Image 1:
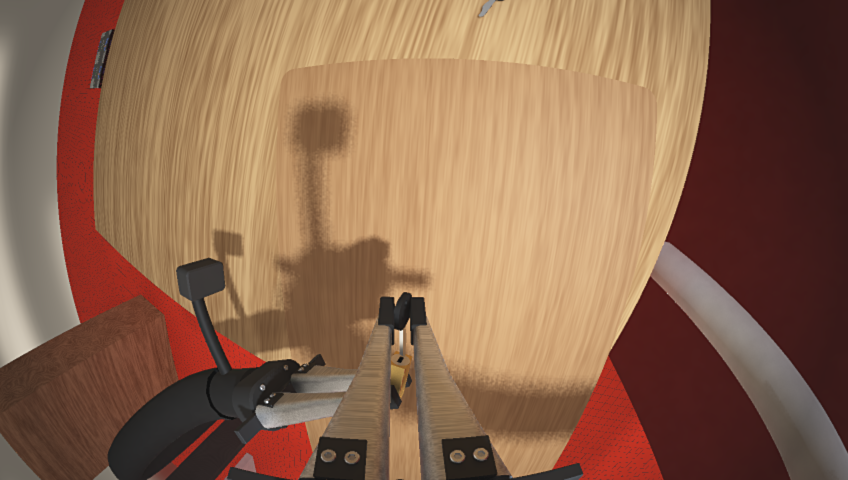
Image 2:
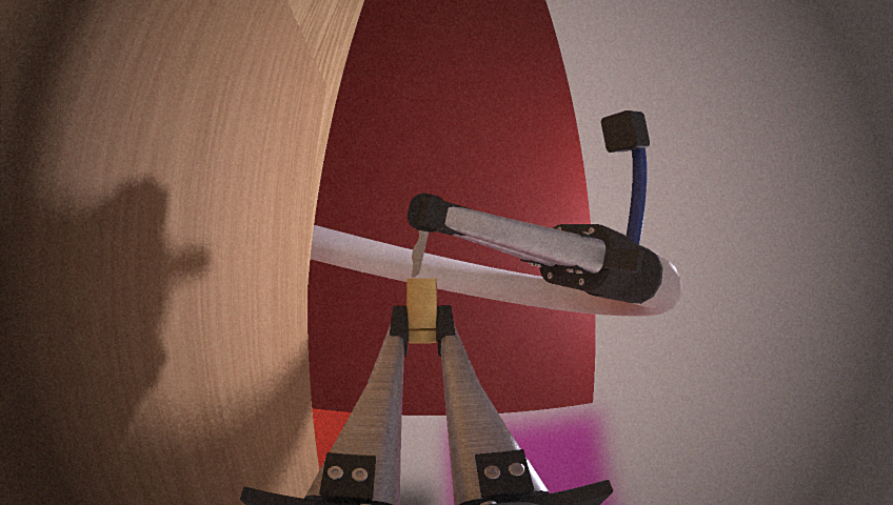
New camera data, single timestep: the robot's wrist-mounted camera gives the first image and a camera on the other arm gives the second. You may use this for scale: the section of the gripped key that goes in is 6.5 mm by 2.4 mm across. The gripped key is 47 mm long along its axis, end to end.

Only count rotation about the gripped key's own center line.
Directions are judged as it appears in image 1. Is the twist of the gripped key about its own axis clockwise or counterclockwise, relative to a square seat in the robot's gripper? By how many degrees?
clockwise, 22 degrees
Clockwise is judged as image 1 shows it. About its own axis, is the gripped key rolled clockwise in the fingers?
yes
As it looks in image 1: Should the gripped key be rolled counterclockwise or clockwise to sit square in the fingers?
counterclockwise
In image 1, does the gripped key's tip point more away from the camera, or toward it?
away
